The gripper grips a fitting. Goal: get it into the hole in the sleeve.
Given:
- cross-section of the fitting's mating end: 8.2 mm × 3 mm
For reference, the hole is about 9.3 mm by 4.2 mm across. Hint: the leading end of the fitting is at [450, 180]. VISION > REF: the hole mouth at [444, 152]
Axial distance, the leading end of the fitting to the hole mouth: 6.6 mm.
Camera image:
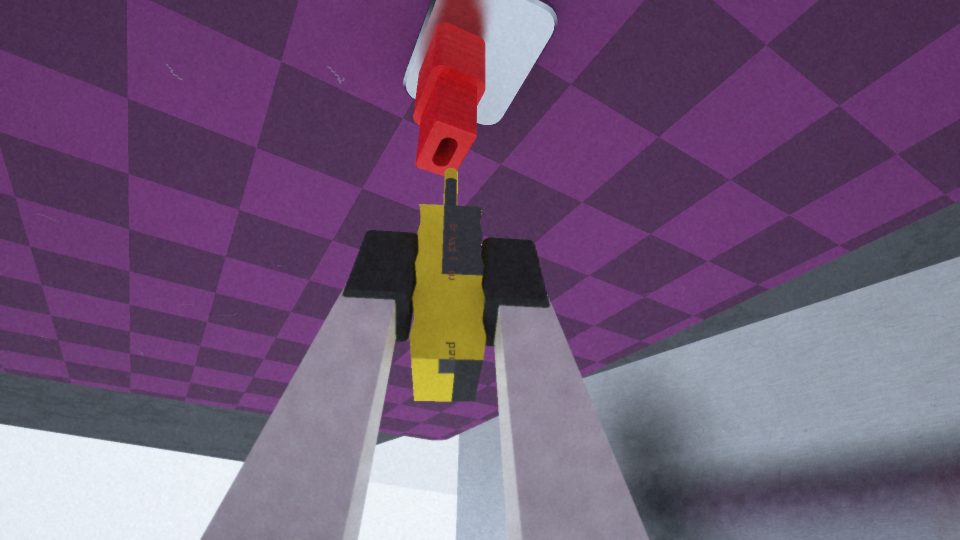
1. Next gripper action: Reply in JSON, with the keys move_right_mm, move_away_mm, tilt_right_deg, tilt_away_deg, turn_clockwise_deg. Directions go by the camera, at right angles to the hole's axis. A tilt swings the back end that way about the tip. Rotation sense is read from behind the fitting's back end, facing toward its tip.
{"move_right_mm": -1.8, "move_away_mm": -2.3, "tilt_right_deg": -1, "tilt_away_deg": 3, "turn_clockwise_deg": 20}

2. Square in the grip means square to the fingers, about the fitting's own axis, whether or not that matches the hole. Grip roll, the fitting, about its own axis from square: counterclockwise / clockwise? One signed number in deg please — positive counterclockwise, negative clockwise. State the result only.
0
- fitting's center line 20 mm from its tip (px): [449, 248]
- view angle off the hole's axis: 42°
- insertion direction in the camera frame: [0.01, -0.83, 0.56]
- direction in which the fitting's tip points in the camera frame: [-0.02, -0.80, 0.59]
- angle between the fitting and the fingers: 21°
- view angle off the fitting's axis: 43°
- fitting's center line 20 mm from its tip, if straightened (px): [446, 251]
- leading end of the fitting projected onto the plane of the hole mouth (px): [452, 160]
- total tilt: 3°
